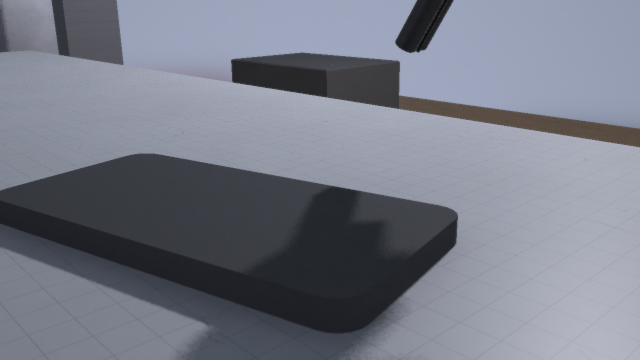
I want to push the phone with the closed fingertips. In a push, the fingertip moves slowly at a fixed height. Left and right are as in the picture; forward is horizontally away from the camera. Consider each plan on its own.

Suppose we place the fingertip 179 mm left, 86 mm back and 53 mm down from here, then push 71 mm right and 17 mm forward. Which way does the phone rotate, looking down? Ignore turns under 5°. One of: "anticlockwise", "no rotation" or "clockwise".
clockwise

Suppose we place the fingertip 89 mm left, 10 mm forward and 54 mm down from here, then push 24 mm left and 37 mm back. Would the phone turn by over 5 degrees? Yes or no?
Yes

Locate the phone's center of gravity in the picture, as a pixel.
(211, 214)

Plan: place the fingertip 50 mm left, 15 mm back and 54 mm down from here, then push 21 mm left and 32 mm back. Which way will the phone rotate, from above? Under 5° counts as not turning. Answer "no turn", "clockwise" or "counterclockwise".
no turn

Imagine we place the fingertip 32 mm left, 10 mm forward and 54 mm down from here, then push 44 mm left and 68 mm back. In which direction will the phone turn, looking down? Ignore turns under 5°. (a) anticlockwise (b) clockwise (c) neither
c

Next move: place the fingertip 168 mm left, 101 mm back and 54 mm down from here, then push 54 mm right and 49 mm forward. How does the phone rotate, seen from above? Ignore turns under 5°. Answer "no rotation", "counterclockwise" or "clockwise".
clockwise

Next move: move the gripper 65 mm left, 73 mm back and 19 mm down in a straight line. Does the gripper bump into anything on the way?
No.

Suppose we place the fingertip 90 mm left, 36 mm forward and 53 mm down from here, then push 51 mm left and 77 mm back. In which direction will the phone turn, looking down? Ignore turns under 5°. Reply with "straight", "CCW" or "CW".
CCW

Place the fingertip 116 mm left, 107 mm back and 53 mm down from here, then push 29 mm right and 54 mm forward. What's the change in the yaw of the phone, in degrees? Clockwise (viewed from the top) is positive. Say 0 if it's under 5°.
18

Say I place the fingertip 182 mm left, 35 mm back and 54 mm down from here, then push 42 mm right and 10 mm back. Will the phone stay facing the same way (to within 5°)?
Yes.

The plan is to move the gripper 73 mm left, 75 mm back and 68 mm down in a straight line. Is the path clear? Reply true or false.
false

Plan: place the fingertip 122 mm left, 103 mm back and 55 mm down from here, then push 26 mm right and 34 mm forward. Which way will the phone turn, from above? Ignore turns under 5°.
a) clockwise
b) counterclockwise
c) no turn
a

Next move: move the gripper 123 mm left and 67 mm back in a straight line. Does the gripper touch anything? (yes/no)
no

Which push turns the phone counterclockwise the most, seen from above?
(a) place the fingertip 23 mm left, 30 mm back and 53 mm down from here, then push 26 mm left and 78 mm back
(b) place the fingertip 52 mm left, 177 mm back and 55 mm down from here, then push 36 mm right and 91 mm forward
(b)

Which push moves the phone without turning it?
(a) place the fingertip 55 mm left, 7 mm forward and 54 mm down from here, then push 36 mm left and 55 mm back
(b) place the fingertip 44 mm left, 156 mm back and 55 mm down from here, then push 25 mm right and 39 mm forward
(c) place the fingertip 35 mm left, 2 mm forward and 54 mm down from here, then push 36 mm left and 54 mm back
(c)

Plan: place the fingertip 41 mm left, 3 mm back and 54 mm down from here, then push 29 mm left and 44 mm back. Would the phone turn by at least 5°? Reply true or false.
false
